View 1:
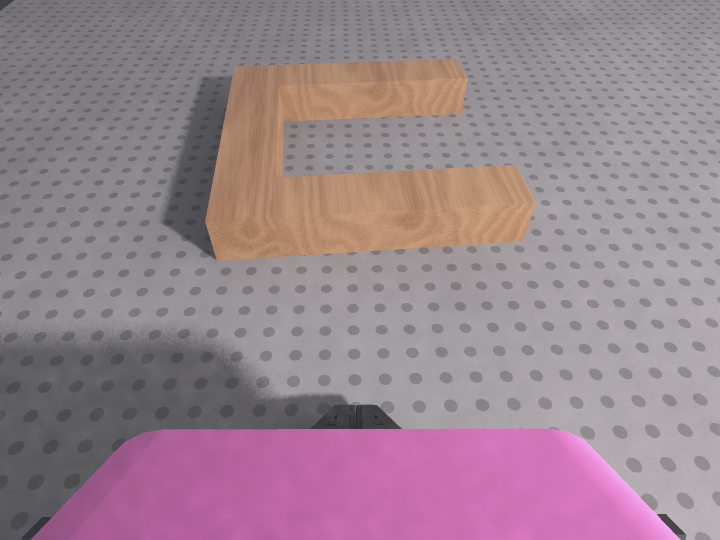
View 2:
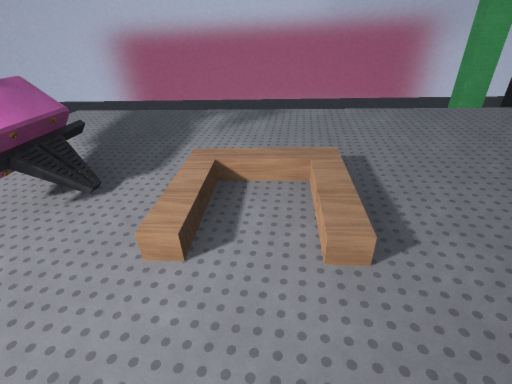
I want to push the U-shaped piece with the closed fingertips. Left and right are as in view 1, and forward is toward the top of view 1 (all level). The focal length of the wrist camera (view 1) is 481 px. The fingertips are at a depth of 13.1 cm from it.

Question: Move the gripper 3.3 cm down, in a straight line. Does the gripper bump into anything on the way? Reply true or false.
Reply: true
